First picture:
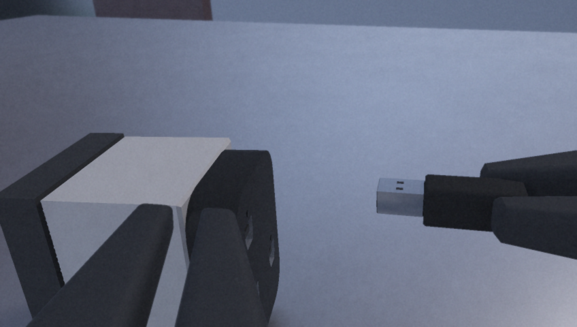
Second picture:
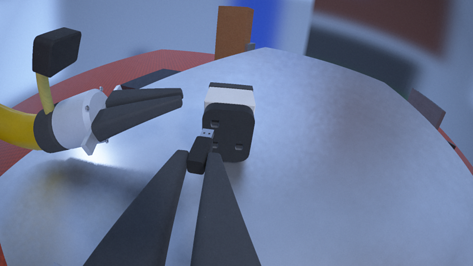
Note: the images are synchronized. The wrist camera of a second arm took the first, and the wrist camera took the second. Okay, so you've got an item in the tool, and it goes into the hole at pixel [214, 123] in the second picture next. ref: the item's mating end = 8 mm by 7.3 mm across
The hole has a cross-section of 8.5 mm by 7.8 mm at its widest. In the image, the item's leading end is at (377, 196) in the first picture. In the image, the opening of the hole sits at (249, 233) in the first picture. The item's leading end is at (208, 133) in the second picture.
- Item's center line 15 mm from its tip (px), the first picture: (436, 200)
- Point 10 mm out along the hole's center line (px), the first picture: (282, 234)
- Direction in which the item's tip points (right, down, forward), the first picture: [-0.96, -0.05, 0.26]
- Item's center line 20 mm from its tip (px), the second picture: (201, 150)
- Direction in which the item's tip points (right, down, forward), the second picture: [0.09, -0.54, 0.84]
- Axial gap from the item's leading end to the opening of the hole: 37.3 mm
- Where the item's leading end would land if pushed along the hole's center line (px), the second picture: (213, 109)
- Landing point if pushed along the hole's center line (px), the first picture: (243, 192)
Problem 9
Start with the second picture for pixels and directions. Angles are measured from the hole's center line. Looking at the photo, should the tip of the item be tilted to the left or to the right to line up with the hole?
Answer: To the left.
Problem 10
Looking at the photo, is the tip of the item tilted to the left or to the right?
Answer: To the right.
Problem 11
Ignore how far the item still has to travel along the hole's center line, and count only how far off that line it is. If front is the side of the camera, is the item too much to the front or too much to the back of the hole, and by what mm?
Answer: Too much to the front, 14.1 mm.
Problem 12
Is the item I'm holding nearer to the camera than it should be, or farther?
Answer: It's nearer than it should be.
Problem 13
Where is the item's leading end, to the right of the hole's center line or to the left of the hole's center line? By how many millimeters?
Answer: Left, 3.5 mm
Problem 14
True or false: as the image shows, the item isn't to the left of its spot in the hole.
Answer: False
